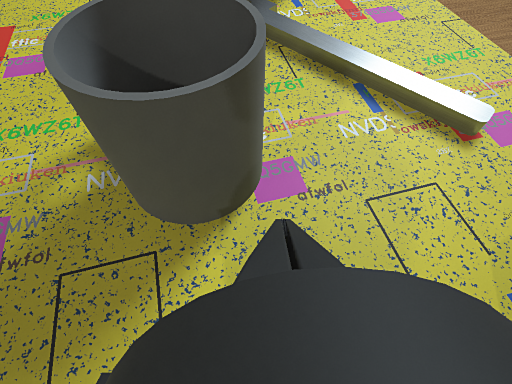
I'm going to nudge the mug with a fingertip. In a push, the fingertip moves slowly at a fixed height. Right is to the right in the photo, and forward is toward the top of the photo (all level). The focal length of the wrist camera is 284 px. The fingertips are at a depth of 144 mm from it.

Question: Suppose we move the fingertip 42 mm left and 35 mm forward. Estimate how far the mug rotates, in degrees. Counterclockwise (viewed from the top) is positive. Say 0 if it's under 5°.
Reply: 0

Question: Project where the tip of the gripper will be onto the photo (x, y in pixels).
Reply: (206, 168)

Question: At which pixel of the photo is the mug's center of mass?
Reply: (176, 118)

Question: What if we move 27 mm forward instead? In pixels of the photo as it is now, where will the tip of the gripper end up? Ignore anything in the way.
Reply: (280, 180)

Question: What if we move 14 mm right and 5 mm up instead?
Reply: (311, 219)

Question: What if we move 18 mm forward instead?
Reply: (280, 194)
